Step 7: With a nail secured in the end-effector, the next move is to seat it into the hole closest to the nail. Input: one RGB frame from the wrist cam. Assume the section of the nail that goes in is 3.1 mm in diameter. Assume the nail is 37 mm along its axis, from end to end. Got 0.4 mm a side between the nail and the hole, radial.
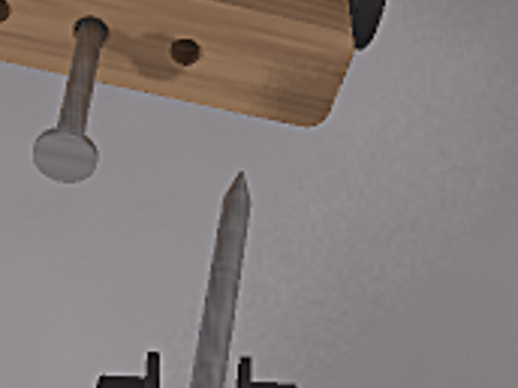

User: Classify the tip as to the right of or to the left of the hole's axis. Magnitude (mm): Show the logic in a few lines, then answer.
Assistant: Tip at (241, 172), hole at (185, 54)
Gap along the axis ≈ 22.4 mm
Pushed straight in, it lands at (242, 57)
Its miss has a component of 57.2 px to the right
Scale that way ≈ 7.83 px/mm
Offset = 57.2 / 7.83 = 7.3 mm
So: 7.3 mm right

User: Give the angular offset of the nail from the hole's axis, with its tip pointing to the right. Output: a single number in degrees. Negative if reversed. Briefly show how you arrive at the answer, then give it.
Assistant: Tip at (241, 172)
20 mm back along its center line: (219, 311)
If it were straight, that would be at (240, 307)
The difference has a component of 21.2 px to the left
At about 10.32 px/mm, that's 21.2 / 10.32 = 2.1 mm
Its rear end leans asin(2.1 / 20) = 6° that way, so its tip points to the right
So: 6

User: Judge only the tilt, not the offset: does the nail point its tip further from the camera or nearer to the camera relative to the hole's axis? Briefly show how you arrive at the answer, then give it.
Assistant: If it were straight, the nail would be seen about 40° from end-on
It's seen about 43° from end-on
Its rear end leans 43 - 40 = 3° further from the camera, so its tip points nearer to the camera
So: Nearer

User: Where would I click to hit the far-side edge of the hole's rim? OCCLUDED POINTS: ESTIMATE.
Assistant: (185, 67)

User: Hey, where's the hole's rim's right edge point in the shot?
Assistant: (200, 54)

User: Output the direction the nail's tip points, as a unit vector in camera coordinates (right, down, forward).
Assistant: [0.12, -0.78, 0.62]

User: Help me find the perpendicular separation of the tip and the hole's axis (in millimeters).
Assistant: 7.3
